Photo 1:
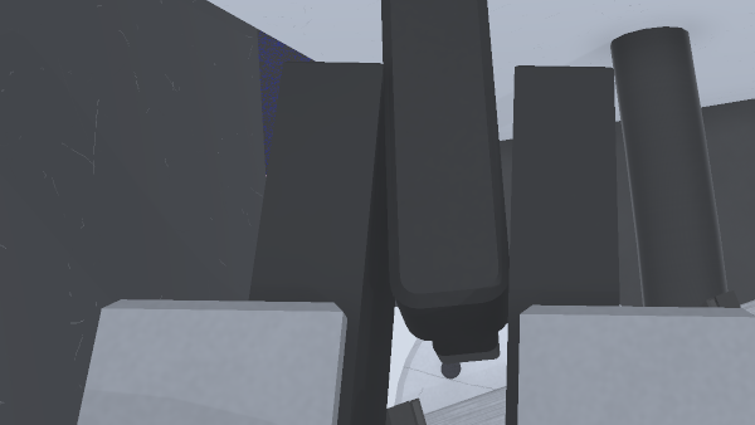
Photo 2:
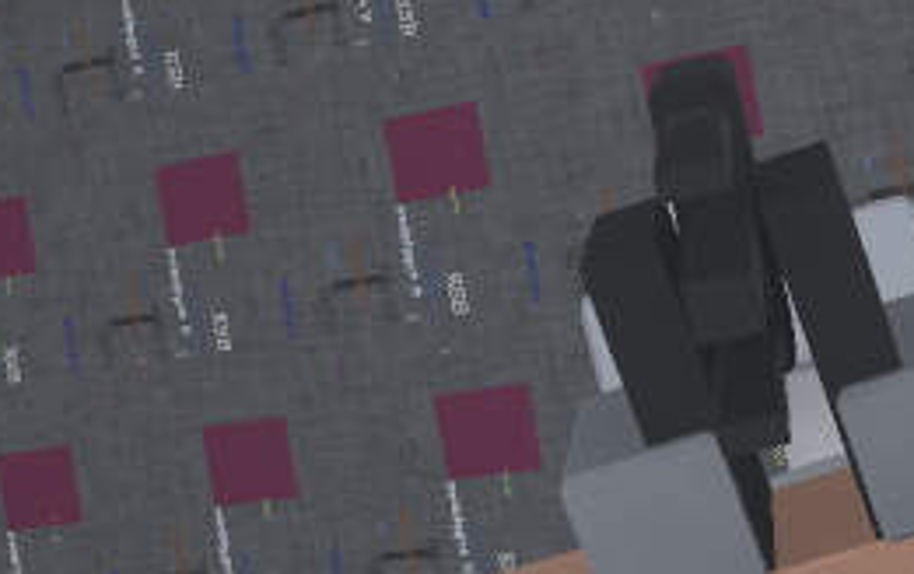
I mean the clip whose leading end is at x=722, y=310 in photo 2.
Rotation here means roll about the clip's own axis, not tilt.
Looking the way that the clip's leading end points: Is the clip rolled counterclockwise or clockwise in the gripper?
counterclockwise
